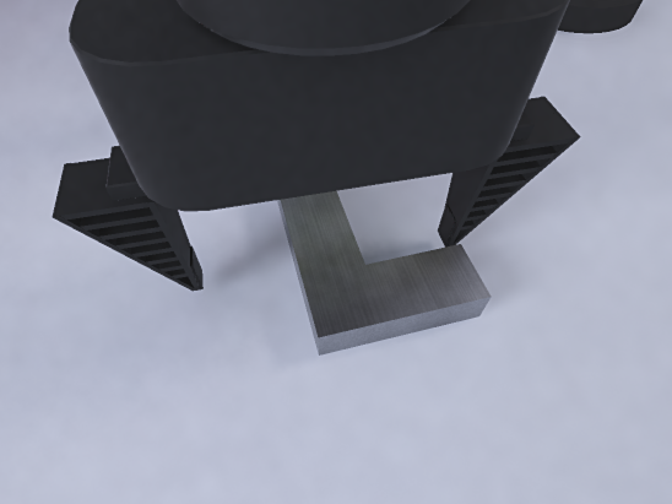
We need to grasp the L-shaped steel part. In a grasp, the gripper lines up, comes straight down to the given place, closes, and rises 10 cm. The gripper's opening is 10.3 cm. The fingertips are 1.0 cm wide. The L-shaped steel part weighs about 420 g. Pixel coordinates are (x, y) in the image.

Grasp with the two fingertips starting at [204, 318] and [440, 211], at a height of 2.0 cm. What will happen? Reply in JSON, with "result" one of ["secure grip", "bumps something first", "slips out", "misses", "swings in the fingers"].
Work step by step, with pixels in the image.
Way in: clear.
Between the pads: nothing. They close 0.5 cm short of it.
Answer: {"result": "misses"}
